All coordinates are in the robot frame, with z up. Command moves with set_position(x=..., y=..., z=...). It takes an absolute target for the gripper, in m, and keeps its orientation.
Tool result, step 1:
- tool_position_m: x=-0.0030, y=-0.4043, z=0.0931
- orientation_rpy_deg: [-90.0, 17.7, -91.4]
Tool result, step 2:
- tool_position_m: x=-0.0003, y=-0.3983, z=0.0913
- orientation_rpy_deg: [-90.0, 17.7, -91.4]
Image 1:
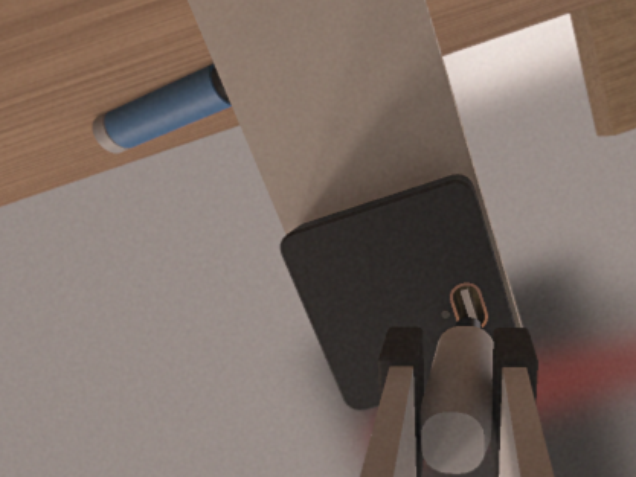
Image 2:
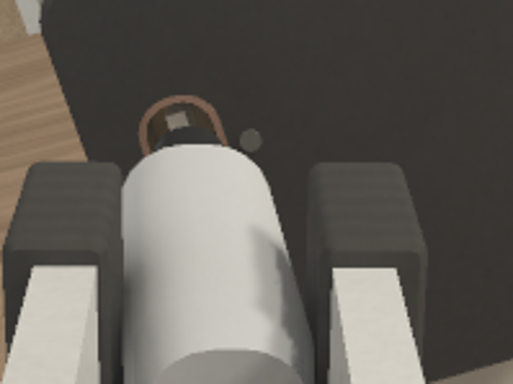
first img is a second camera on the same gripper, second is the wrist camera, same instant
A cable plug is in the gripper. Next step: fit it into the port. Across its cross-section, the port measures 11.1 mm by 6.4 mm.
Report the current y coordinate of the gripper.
-0.3983
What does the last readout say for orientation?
[-90.0, 17.7, -91.4]
